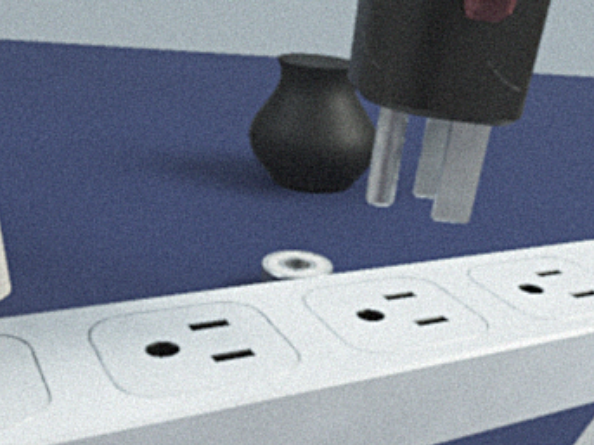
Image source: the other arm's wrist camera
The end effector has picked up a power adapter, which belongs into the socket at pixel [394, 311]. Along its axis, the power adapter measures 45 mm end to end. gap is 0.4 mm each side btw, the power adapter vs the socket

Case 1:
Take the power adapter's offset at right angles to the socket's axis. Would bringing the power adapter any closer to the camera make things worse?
Yes
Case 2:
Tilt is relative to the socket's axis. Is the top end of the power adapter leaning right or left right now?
Right
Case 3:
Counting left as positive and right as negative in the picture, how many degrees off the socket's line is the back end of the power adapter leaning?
-4°
